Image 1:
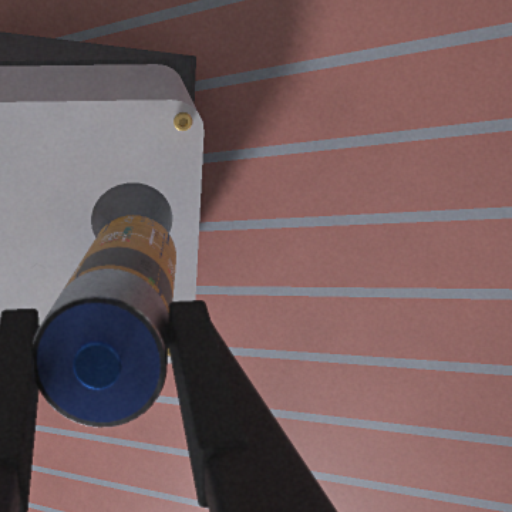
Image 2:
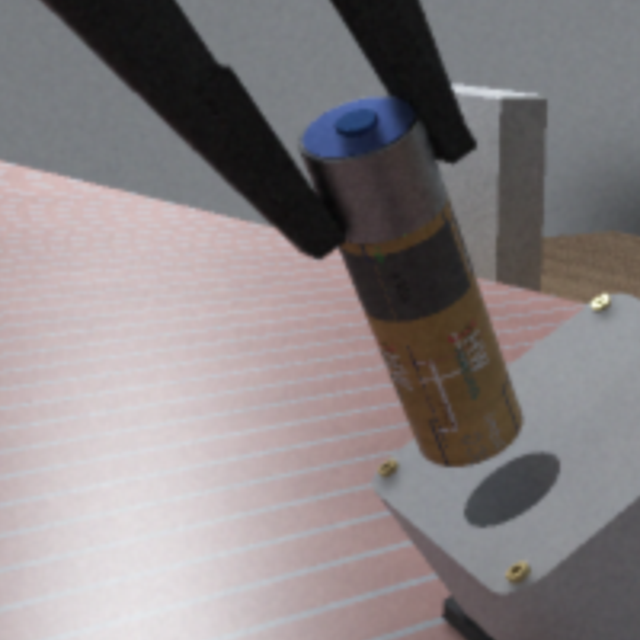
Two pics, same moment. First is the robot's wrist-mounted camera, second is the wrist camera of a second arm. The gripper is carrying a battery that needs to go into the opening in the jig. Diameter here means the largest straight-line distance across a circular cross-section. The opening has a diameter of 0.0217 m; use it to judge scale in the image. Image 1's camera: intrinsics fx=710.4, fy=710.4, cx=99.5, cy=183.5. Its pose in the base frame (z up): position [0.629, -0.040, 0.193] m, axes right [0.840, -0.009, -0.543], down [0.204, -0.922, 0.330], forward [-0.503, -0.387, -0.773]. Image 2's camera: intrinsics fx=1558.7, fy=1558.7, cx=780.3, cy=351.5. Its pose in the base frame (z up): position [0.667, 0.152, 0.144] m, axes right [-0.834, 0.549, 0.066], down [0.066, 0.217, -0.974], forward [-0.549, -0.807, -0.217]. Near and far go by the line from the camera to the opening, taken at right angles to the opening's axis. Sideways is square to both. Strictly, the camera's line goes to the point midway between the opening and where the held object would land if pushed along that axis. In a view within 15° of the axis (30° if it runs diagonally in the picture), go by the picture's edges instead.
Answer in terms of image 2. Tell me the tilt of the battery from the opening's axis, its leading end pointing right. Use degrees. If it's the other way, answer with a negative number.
-10.7
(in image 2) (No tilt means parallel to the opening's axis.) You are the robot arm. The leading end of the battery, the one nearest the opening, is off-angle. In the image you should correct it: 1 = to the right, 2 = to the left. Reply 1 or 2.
1
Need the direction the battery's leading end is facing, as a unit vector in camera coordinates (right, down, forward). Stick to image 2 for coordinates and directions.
[0.15, 0.76, 0.63]
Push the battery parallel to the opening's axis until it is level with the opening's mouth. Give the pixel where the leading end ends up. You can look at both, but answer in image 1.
(130, 231)
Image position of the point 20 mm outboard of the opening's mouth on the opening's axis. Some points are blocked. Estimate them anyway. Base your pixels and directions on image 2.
(460, 413)
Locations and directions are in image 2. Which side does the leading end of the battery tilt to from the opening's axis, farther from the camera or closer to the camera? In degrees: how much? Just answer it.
farther, 13.6 degrees
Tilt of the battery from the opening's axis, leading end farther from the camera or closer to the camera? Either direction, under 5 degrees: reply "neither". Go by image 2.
farther
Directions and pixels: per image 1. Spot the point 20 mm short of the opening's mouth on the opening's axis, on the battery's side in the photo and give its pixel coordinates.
(137, 256)
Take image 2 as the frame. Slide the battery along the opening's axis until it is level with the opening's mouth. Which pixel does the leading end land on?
(506, 483)
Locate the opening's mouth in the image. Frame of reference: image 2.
(512, 488)
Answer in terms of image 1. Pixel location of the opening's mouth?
(131, 220)
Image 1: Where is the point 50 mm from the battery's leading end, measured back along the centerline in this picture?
(112, 321)
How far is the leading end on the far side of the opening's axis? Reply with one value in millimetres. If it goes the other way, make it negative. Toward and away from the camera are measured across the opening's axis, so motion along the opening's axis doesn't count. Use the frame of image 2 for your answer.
3
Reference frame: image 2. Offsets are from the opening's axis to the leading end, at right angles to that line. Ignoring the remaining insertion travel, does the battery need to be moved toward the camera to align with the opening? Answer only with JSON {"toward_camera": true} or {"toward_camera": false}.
{"toward_camera": true}
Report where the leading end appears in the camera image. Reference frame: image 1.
(134, 256)
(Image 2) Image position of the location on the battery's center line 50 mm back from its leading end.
(394, 223)
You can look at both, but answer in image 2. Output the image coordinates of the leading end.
(471, 431)
